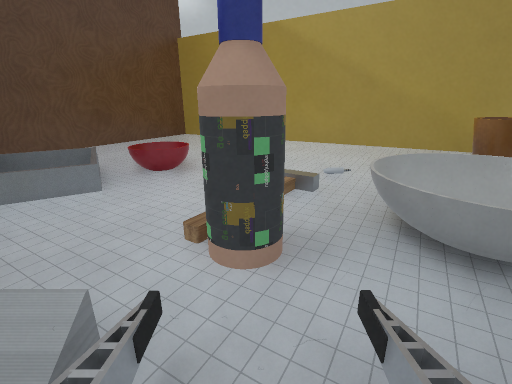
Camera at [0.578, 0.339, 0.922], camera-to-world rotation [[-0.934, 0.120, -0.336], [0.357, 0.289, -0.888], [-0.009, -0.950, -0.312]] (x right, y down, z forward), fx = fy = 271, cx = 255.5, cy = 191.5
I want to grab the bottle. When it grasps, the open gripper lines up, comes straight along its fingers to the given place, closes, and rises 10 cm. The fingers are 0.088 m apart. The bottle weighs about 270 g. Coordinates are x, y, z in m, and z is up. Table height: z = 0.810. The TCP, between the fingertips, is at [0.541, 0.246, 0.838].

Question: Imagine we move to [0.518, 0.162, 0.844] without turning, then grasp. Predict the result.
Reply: It's held firmly, and lifts cleanly.

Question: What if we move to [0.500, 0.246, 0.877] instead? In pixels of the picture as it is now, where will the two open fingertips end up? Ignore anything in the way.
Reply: [246, 207] and [441, 206]

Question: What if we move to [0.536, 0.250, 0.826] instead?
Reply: [178, 325] and [372, 324]

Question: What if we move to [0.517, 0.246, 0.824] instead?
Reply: [216, 311] and [395, 311]

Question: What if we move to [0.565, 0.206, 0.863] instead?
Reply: [104, 223] and [274, 222]
